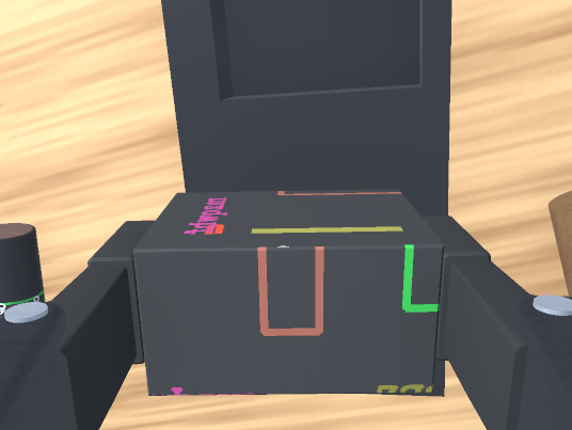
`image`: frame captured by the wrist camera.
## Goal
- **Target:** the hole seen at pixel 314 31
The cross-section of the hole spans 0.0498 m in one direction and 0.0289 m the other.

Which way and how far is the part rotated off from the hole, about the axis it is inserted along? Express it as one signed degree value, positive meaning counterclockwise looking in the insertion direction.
-3°
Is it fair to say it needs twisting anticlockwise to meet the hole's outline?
Yes
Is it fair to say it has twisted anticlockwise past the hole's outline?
No
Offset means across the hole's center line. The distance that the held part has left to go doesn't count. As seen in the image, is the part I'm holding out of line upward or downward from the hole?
downward
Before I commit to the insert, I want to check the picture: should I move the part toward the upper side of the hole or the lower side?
Move it toward the upper side in the picture.
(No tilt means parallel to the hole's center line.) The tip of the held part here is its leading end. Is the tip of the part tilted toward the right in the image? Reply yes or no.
no
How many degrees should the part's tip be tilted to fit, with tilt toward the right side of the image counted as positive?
10°
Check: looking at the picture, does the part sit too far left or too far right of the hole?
Too far left
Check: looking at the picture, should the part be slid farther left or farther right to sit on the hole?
Farther right
